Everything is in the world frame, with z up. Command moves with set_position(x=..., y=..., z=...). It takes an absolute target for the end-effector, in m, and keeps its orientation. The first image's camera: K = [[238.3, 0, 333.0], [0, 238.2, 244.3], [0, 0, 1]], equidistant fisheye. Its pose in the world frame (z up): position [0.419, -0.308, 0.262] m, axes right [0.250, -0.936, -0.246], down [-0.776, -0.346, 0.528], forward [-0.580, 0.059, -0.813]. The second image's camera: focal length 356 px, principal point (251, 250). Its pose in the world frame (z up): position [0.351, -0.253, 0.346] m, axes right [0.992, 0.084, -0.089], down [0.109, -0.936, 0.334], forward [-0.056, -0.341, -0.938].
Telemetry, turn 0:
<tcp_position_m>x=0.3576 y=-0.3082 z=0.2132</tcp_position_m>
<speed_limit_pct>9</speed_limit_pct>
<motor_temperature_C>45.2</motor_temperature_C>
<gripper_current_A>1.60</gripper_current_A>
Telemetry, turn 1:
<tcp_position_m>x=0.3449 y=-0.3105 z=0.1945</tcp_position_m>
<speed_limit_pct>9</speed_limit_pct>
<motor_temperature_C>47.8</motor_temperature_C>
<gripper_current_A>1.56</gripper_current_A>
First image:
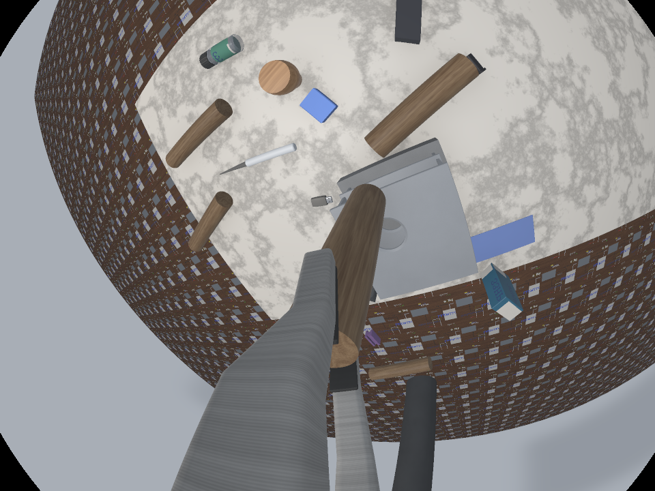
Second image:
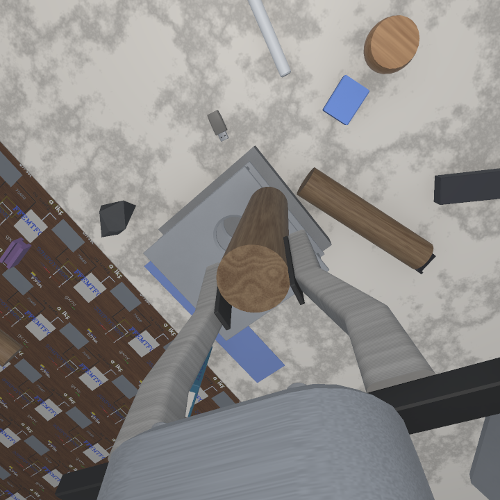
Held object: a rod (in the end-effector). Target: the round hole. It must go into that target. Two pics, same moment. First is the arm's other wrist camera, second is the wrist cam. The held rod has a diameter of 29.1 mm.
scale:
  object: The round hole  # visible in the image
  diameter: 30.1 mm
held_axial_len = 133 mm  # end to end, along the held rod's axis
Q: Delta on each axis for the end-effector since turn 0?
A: x=-0.0127 y=-0.0023 z=-0.0187
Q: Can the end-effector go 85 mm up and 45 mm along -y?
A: set_position(x=0.3449, y=-0.3555, z=0.2795)
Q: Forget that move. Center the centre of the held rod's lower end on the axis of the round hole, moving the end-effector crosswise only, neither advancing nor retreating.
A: set_position(x=0.3217, y=-0.3366, z=0.1945)
